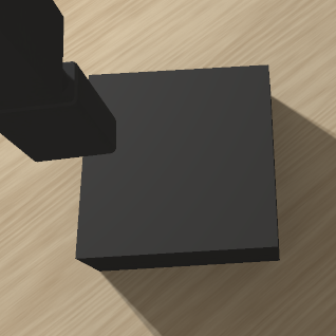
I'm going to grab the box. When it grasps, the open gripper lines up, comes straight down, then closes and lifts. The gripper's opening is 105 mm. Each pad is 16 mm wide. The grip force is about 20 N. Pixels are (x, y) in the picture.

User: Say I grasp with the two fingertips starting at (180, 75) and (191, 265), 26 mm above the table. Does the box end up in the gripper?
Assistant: Yes.
